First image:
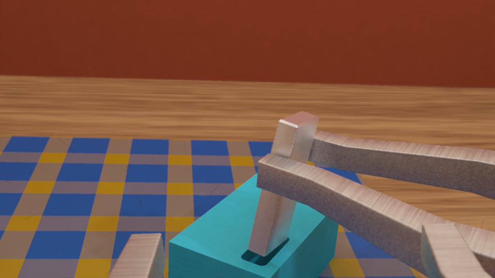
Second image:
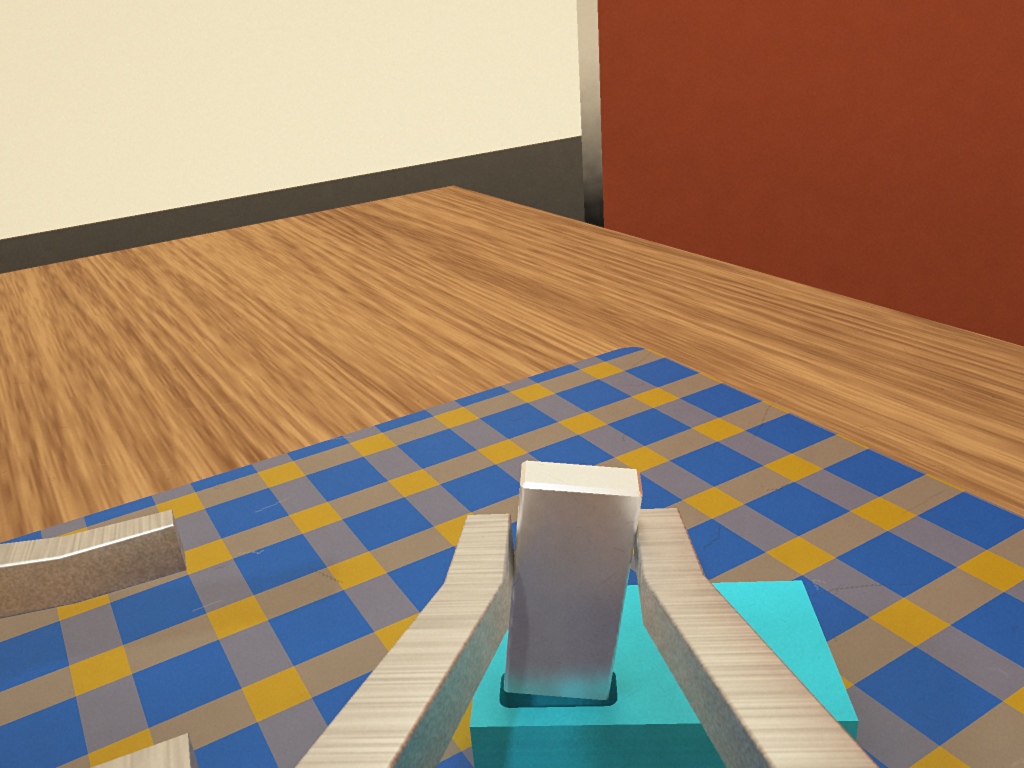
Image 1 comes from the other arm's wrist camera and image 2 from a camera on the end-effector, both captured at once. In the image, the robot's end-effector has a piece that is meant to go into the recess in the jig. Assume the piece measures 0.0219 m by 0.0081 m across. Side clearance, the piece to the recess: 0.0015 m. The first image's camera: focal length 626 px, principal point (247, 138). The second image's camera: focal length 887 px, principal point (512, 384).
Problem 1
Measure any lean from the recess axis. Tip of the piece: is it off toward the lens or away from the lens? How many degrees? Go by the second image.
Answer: Away from the lens, 5.9°
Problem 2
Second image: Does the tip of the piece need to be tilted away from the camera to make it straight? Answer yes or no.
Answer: no
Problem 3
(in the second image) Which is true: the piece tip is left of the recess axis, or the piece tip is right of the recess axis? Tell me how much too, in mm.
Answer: Left, 0.4 mm
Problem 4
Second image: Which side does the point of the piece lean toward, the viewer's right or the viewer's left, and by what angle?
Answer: The viewer's left, 7.5°
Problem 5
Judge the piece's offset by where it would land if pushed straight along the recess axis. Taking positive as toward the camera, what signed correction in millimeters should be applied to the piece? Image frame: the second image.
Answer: -0.6 mm
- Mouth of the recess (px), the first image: (265, 247)
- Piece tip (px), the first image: (267, 244)
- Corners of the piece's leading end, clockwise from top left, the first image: (248, 250), (270, 233), (285, 239), (263, 257)
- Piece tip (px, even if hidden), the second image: (555, 683)
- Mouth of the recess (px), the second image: (558, 687)
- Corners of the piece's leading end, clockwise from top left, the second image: (508, 667), (603, 674), (604, 699), (506, 691)
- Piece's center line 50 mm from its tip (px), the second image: (579, 493)
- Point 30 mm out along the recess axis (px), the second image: (550, 571)
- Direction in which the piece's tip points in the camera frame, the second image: [-0.06, 0.86, 0.50]
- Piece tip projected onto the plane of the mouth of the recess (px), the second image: (556, 689)
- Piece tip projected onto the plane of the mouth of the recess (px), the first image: (266, 248)
